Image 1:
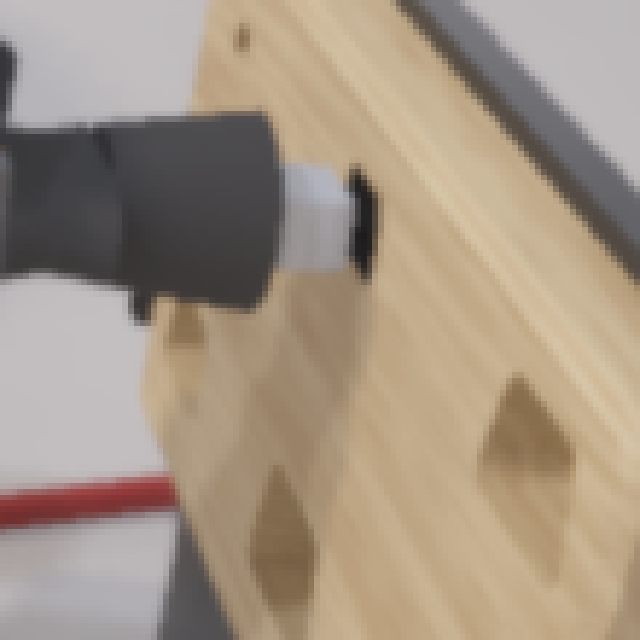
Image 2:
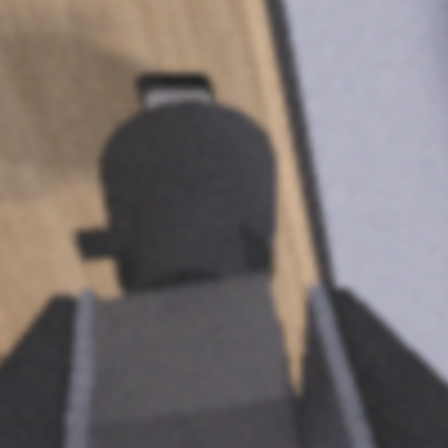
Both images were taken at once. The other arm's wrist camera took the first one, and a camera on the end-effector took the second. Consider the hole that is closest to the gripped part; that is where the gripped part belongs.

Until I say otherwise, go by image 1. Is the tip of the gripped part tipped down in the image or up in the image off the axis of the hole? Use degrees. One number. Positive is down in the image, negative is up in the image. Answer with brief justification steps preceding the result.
Tip at (334, 215)
20 mm back along its center line: (105, 204)
If it were straight, that would be at (105, 204)
The difference has a component of 0.1 px down in the image
At about 12.08 px/mm, that's 0.1 / 12.08 = 0.0 mm
Its rear end leans asin(0.0 / 20) = 0° that way
So: 0
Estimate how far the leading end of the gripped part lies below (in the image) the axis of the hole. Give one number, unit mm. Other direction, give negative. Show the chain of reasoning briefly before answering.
Tip at (334, 215), hole at (359, 220)
Gap along the axis ≈ 2.4 mm
Pushed straight in, it lands at (360, 217)
Its miss has a component of 3.8 px up in the image
Scale that way ≈ 11.8 px/mm
Offset = 3.8 / 11.8 = 0.3 mm
So: -0.3
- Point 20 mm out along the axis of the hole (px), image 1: (132, 209)
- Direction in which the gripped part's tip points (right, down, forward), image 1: [0.98, 0.03, 0.19]
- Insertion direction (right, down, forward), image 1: [0.98, 0.03, 0.19]
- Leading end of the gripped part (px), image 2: (185, 124)
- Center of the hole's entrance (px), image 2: (180, 111)
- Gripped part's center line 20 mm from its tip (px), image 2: (194, 265)
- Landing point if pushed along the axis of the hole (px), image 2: (184, 111)
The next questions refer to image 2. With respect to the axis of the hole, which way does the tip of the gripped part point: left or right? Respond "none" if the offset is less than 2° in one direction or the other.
none
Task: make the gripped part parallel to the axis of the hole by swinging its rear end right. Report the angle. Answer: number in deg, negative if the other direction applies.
0
